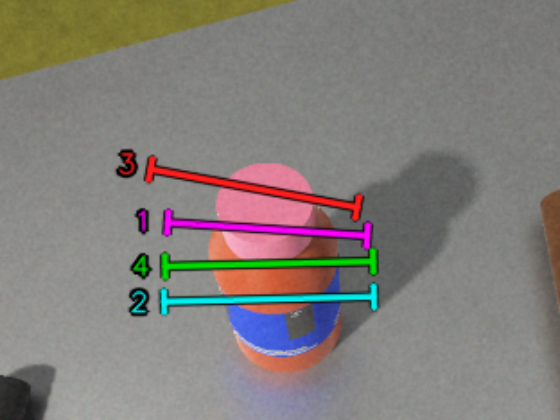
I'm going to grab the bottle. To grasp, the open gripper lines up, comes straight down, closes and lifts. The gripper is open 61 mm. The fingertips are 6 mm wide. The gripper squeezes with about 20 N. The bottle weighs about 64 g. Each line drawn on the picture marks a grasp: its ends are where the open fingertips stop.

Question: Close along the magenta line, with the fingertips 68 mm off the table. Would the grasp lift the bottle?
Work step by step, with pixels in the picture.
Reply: Open fingertips: [167, 222] and [367, 235]
Way in: clear.
The fingers overlap it by 14 mm from their tips.
Width at the pads: 27 mm
Once gripped, the pads press on it head-on.
Weight: about 64 g
Center of mass: [279, 276], 1 mm horizontally from the middle of where it's gripped
The pads can hold that.
Answer: Yes
